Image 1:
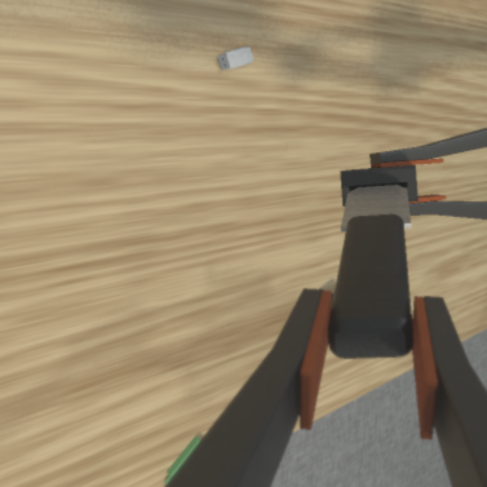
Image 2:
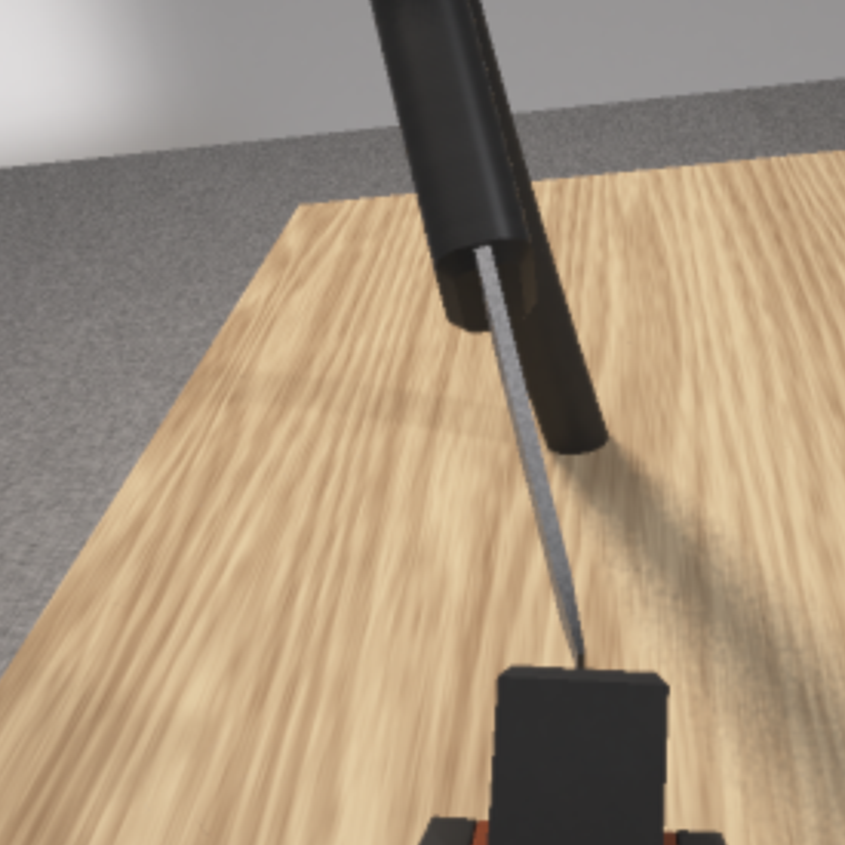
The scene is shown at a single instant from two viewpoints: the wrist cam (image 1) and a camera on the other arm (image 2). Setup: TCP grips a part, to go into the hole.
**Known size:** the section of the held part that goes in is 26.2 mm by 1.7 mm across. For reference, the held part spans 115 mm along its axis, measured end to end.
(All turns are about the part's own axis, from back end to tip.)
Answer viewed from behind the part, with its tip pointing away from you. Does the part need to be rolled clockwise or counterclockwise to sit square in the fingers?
clockwise

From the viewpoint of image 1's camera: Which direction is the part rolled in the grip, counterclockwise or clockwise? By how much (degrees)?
counterclockwise, 7 degrees
